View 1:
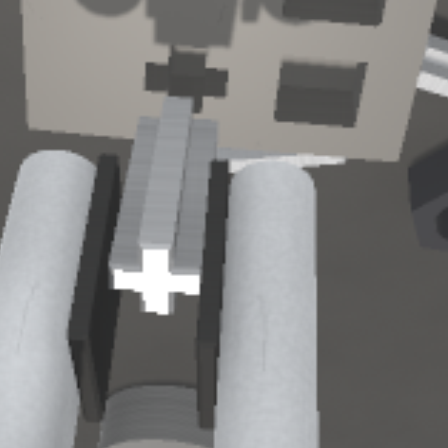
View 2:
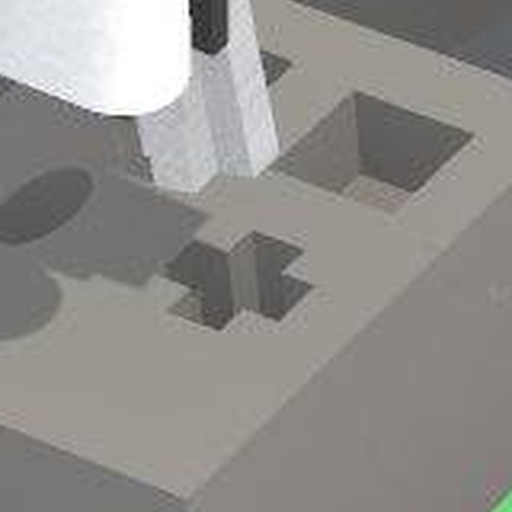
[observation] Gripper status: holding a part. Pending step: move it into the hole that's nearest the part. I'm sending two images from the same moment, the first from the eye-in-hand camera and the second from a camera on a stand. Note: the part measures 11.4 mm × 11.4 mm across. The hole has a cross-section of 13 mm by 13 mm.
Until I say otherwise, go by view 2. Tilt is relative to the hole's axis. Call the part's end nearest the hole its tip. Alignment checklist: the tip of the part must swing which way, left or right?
left

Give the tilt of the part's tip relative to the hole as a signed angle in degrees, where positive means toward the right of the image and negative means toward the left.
+5°

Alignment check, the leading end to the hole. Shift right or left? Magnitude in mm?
1.0 mm right

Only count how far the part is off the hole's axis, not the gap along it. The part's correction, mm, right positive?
1.0 mm

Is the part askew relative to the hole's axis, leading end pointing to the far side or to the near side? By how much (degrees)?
4° to the near side

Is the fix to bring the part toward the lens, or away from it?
Toward the lens, 0.7 mm.

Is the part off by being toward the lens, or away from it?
Away from the lens, 0.7 mm.

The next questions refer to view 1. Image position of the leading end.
(179, 127)

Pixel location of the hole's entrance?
(186, 80)

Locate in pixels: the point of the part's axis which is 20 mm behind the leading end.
(166, 212)

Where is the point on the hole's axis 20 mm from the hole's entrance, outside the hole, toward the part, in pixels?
(174, 166)

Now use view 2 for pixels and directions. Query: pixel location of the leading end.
(212, 158)

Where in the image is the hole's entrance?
(235, 280)

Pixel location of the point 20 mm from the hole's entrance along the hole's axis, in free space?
(217, 98)

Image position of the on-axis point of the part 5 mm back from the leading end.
(202, 111)

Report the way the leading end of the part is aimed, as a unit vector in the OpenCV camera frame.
[0.12, 0.82, 0.56]

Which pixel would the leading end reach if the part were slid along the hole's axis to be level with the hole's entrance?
(224, 276)

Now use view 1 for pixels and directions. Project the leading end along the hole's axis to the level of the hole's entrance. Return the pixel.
(186, 74)
